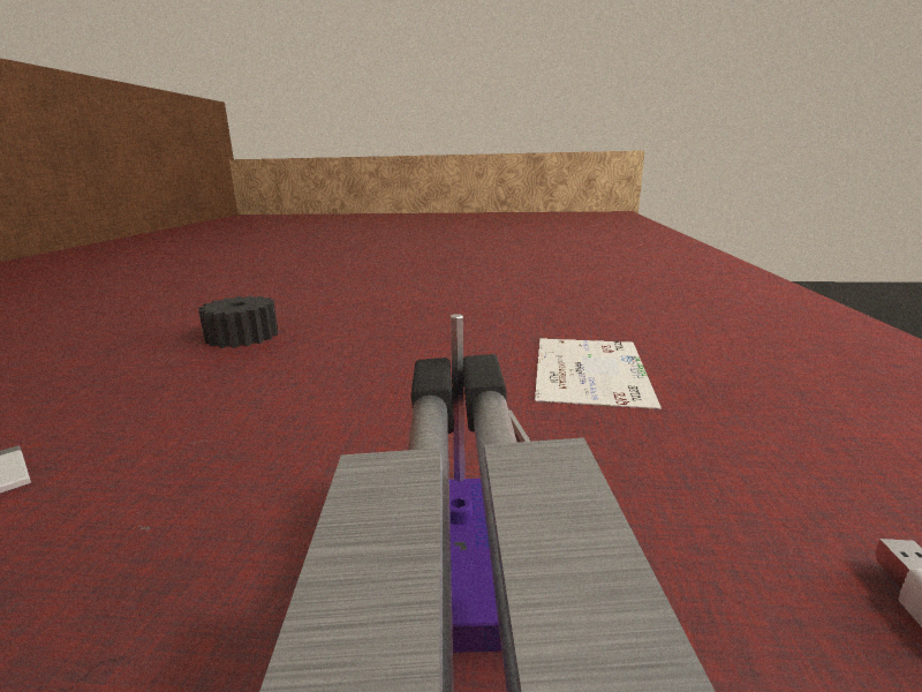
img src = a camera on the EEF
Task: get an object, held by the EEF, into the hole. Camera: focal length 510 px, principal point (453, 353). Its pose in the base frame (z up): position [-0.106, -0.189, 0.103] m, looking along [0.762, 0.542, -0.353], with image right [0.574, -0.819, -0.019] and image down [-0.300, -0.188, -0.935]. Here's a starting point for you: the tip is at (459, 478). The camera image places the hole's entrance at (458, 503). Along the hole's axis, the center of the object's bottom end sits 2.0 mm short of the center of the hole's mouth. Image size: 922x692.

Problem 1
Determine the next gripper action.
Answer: Move the object 8.8 mm nearer to the camera. Then guide it straight in.
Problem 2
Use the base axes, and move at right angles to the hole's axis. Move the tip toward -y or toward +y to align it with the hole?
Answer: -y
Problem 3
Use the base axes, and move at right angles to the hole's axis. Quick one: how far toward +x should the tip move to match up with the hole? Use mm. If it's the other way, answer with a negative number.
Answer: -7.4
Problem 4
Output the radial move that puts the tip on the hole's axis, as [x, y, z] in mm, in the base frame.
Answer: [-7.4, -4.6, 0.0]
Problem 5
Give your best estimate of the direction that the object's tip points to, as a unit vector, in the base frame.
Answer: [0.00, 0.00, -1.00]
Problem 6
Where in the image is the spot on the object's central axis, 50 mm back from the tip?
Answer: (456, 316)
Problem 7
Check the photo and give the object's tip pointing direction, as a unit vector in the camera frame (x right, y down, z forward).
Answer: [0.02, 0.94, 0.35]
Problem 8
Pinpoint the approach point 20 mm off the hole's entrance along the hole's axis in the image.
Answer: (457, 440)
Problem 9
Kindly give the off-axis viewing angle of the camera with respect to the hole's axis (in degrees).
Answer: 53 degrees
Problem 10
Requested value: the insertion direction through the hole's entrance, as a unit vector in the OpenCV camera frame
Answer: [0.02, 0.94, 0.35]
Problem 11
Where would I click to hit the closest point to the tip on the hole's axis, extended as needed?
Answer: (458, 497)
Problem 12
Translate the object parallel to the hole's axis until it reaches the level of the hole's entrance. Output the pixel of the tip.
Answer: (459, 484)
